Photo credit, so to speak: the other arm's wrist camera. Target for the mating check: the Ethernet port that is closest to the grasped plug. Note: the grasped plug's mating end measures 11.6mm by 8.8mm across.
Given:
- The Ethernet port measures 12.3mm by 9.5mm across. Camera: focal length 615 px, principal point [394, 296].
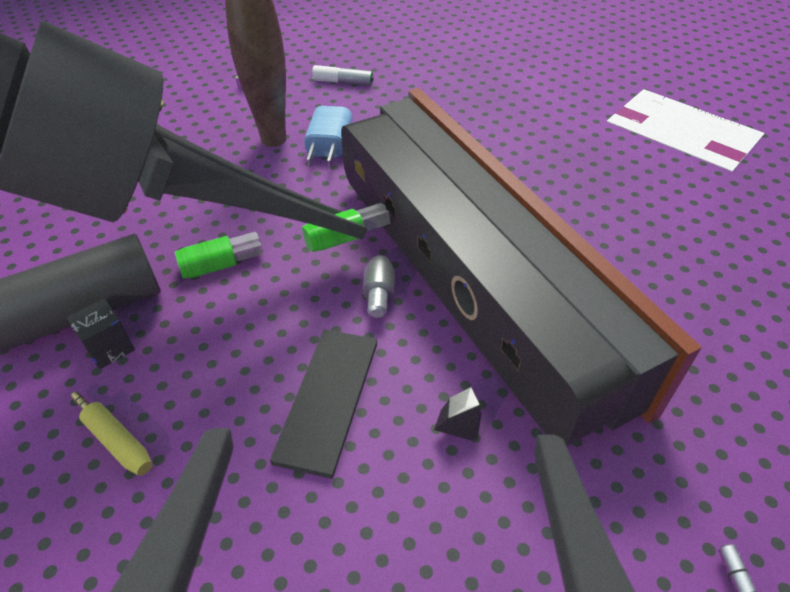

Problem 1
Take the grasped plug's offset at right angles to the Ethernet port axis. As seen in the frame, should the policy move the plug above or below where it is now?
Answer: Above
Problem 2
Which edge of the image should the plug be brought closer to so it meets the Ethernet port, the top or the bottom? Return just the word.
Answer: top
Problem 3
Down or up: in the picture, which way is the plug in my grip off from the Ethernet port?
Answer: down
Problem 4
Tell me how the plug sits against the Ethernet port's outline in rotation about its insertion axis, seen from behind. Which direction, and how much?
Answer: Counterclockwise, 19 degrees
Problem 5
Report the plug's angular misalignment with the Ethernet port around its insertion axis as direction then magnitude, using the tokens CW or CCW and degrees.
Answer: CCW 19
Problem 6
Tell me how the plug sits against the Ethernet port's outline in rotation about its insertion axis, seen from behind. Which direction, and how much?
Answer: Counterclockwise, 19 degrees
